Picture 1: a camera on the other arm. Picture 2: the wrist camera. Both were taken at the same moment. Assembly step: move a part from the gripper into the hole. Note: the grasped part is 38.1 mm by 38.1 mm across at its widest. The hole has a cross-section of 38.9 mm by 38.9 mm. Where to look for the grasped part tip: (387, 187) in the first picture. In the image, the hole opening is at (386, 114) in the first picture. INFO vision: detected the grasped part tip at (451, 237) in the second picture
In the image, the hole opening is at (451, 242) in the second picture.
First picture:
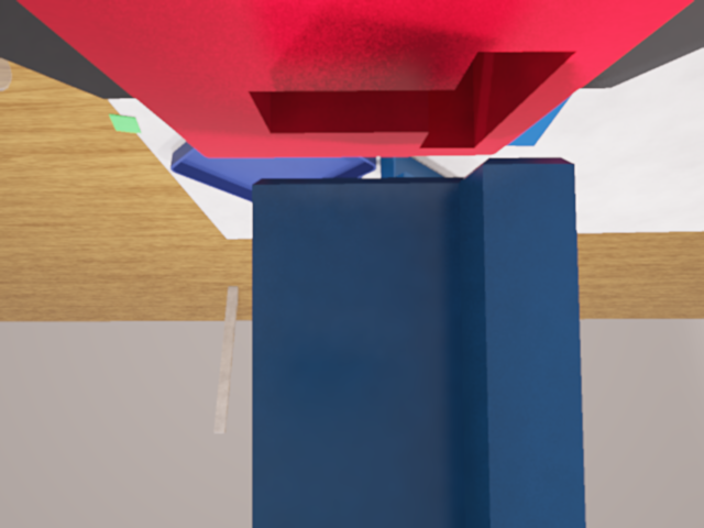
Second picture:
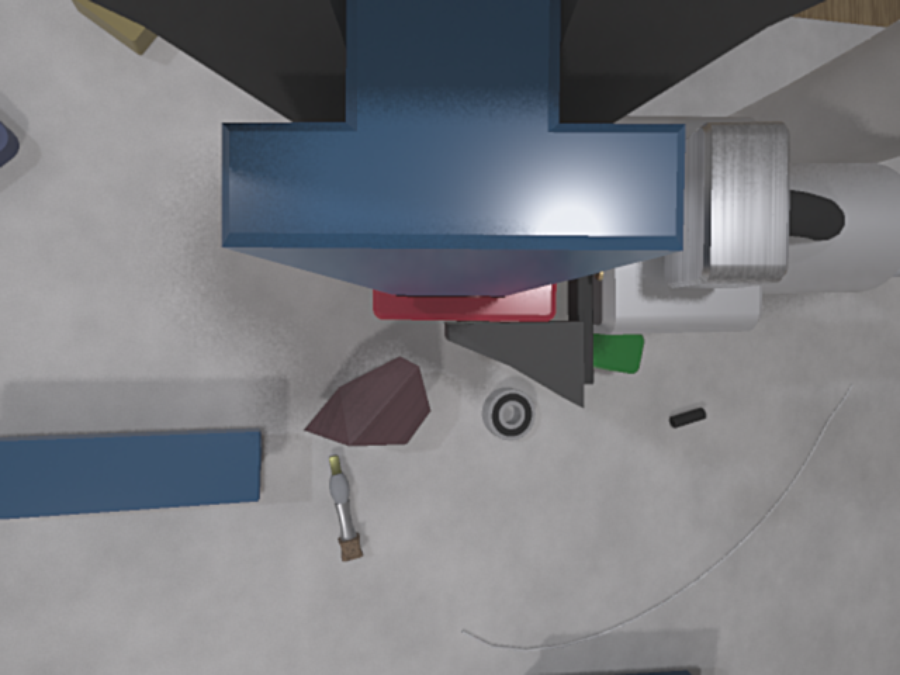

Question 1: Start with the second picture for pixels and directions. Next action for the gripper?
It's lined up and straight, so guide it straight in.
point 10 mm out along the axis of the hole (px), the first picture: (387, 178)
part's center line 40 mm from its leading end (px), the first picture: (390, 452)
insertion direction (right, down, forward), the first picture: [-0.01, -1.00, 0.04]
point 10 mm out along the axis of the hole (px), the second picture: (451, 238)
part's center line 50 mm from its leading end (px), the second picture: (451, 211)
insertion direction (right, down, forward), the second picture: [0.02, -0.03, 1.00]
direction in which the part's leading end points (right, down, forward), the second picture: [0.02, -0.03, 1.00]
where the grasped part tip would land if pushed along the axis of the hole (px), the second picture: (451, 242)
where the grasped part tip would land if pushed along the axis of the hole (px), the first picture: (386, 114)
